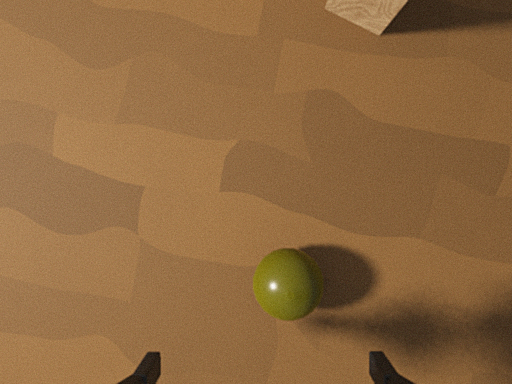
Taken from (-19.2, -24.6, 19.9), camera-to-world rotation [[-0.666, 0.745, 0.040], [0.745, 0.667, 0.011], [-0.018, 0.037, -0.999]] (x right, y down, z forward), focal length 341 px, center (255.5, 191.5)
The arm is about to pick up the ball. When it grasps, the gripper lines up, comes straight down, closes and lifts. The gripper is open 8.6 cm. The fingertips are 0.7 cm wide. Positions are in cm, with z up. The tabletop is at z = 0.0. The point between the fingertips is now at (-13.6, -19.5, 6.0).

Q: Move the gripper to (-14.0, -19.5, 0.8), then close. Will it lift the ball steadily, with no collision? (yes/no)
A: no
